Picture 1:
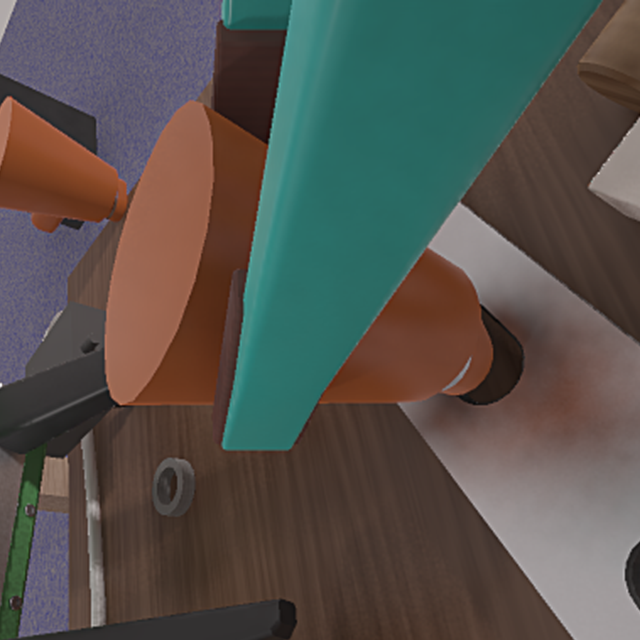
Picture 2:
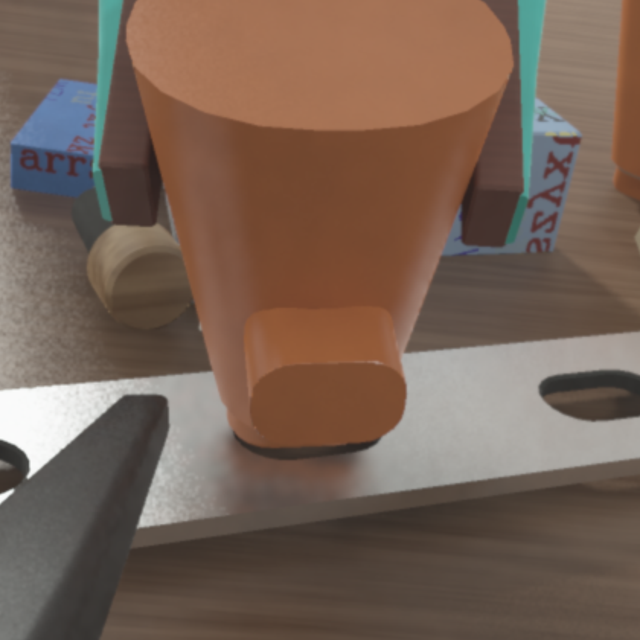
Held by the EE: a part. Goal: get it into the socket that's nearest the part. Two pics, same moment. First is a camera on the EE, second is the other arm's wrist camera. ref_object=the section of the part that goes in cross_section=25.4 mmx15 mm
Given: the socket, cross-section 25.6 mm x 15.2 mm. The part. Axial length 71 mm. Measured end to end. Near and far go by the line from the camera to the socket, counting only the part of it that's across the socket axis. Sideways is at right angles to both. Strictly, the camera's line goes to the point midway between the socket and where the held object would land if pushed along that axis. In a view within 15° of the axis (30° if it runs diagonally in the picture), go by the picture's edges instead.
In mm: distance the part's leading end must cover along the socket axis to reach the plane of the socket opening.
2.5 mm
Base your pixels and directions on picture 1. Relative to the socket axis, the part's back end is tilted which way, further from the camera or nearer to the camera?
further
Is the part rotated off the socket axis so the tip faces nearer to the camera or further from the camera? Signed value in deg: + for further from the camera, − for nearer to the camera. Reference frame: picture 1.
-10
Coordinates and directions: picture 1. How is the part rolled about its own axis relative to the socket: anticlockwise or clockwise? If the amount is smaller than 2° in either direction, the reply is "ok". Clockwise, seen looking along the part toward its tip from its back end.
clockwise
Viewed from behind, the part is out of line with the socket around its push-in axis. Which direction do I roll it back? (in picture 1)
Counterclockwise
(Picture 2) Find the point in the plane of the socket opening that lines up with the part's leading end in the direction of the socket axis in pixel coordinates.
(298, 429)
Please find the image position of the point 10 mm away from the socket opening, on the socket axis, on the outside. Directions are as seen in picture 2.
(315, 380)
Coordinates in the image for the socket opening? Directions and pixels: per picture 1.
(469, 350)
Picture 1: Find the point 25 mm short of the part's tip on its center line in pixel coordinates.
(361, 316)
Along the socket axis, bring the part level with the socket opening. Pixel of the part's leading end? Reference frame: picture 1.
(463, 344)
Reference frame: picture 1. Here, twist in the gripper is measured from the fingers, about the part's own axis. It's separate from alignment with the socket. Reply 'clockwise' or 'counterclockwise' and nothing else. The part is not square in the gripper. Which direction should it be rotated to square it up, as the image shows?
clockwise
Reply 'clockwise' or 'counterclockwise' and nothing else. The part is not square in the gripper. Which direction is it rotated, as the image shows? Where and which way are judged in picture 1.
counterclockwise
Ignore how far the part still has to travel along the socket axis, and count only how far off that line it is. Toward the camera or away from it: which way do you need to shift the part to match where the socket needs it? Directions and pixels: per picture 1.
Toward
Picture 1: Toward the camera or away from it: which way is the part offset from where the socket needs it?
Away
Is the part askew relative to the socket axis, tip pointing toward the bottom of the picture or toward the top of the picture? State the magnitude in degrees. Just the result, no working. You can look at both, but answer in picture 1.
4° up
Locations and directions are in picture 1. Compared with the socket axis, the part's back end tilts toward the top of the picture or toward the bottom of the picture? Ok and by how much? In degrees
4° down
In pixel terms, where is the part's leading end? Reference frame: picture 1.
(456, 342)
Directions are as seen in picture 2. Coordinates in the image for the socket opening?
(308, 428)
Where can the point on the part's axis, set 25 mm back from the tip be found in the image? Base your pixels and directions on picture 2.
(305, 303)
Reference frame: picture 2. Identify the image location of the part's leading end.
(299, 417)
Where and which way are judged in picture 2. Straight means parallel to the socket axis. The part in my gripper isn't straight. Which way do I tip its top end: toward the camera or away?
Away from the camera.
